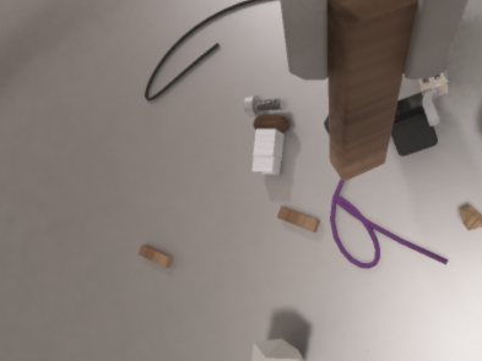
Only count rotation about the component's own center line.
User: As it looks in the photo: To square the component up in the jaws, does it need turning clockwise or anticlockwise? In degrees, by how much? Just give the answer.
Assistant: clockwise, 27°
